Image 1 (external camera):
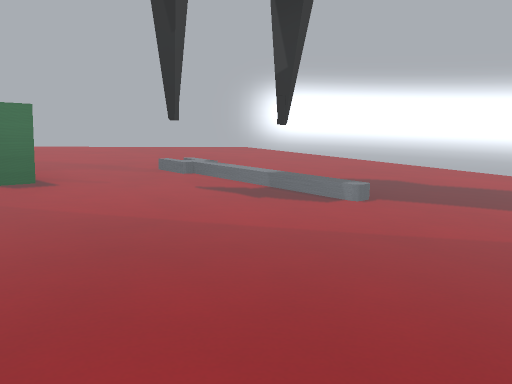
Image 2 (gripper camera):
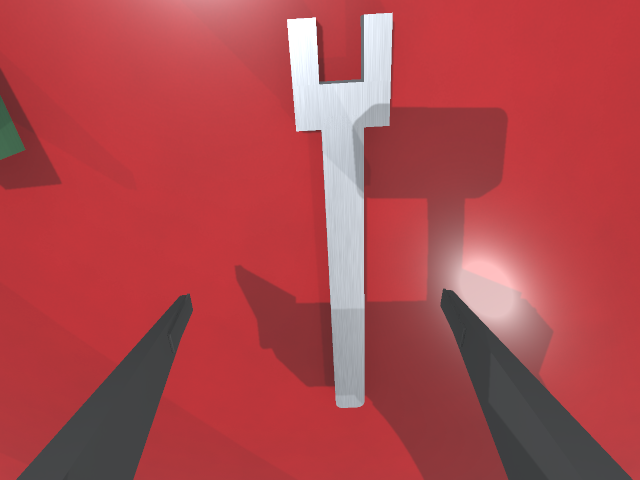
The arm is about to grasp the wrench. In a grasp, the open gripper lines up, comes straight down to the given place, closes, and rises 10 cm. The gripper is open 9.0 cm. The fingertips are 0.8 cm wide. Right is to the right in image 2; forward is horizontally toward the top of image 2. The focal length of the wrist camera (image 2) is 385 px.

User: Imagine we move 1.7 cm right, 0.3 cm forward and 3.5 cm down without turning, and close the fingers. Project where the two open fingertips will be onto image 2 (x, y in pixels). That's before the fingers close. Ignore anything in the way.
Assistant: (251, 246) and (456, 243)

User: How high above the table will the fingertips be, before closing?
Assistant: 0.5 cm

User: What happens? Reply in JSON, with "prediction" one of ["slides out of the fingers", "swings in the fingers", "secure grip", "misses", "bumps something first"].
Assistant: {"prediction": "secure grip"}

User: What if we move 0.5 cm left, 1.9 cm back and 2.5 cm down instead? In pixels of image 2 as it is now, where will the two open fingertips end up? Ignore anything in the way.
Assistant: (202, 301) and (406, 297)
